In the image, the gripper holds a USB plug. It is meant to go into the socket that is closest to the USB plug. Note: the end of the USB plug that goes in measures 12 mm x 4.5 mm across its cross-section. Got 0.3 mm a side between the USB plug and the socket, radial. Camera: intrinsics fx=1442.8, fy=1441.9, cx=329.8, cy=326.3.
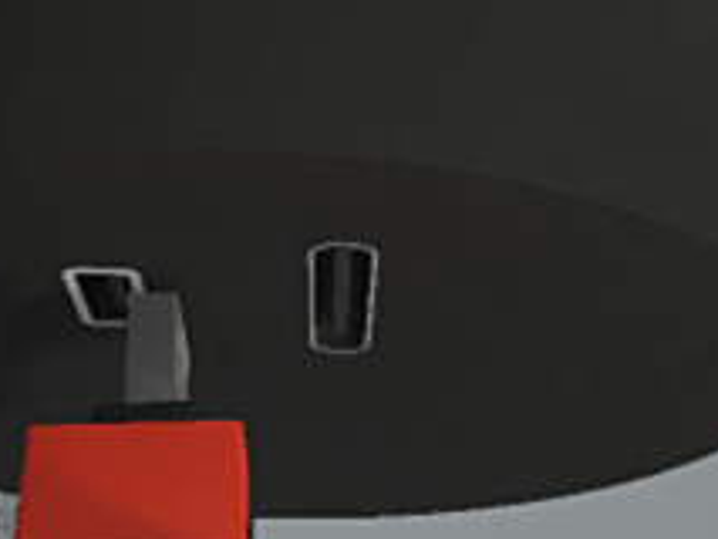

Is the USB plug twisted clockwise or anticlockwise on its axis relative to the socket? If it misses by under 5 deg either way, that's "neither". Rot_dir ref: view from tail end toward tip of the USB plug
neither
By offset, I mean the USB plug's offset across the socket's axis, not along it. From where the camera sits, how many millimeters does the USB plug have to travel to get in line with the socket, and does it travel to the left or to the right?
4.9 mm, to the left
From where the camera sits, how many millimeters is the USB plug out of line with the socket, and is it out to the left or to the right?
4.9 mm, to the right
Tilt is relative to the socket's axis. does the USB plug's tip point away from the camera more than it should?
yes
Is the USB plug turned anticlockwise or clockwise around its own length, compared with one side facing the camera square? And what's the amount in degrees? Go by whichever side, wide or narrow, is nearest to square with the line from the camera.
Anticlockwise, 7 deg
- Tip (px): (159, 324)
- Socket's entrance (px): (109, 298)
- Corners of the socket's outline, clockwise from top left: (72, 272), (128, 273), (144, 322), (92, 321)
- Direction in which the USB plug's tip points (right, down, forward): [-0.03, -0.86, 0.51]
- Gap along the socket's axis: 2.5 mm
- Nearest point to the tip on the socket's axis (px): (108, 322)
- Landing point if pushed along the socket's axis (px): (161, 300)
